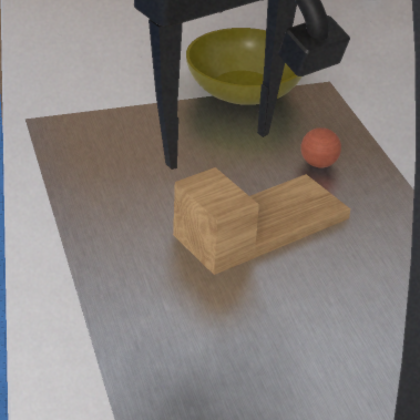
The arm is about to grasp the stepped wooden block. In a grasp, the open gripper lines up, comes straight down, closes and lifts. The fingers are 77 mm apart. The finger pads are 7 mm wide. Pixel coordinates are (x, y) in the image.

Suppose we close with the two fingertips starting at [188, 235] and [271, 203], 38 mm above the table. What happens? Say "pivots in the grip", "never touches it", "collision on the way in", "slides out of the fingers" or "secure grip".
secure grip
